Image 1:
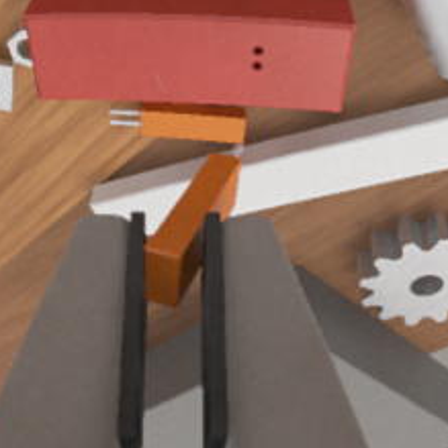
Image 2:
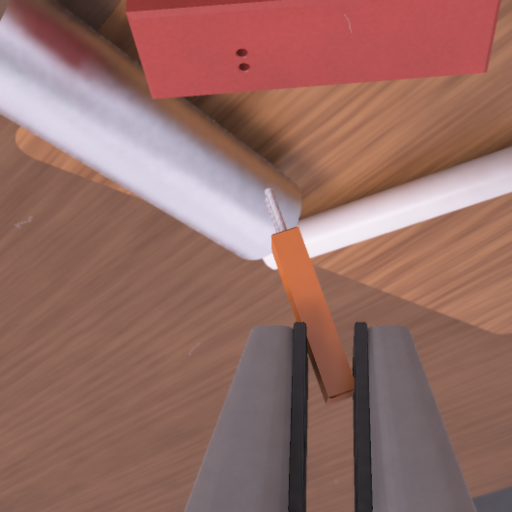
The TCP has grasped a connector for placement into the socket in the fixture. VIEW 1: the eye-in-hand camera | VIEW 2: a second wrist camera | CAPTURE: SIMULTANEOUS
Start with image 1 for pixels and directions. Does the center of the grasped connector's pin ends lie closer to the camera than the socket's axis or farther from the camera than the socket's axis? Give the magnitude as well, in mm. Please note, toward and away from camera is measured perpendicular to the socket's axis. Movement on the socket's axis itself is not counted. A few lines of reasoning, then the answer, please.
Image 1: leading end at (238, 156), socket at (257, 59)
Image 2: leading end at (268, 194), socket at (243, 60)
Let g be the gap along the axis, d the offset away from image 1's camera, and s the offset to the right in image 1
s ≈ -3.1 mm
In image 1 it looks 15.5 mm out along the axis: 0.54 g + 0.84 d + 0.02 s = 15.5
In image 2 it looks 20.9 mm out along the axis: 0.71 g - 0.7 d + 0.09 s = 20.9
Solving: g = 29.4 mm, d = -0.4 mm
=> 0.4 mm closer
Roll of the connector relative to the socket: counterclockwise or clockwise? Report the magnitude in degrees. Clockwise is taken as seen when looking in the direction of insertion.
2 deg clockwise
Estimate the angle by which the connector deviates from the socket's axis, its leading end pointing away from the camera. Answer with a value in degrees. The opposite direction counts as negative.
16
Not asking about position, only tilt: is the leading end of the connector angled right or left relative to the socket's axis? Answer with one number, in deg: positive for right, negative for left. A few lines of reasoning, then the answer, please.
Leading end at (238, 156)
30 mm back along its center line: (174, 257)
If it were straight, that would be at (232, 309)
The difference has a component of 57.4 px left
At about 7.92 px/mm, that's 57.4 / 7.92 = 7.2 mm
Its rear end leans asin(7.2 / 30) = 14° that way, so its leading end points right
=> 14
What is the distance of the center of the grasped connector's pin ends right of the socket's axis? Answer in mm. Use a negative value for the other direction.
-3.1
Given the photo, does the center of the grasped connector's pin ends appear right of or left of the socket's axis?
left
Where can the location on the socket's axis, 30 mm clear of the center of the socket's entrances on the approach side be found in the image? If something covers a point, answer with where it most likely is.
(258, 160)
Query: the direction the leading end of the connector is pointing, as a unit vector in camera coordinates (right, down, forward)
[0.36, -0.54, 0.76]
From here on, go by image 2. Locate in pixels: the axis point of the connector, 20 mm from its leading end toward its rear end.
(309, 307)
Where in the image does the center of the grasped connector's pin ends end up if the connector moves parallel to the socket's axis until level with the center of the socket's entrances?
(260, 60)
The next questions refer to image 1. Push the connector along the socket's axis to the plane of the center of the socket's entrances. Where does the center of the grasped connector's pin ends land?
(241, 56)
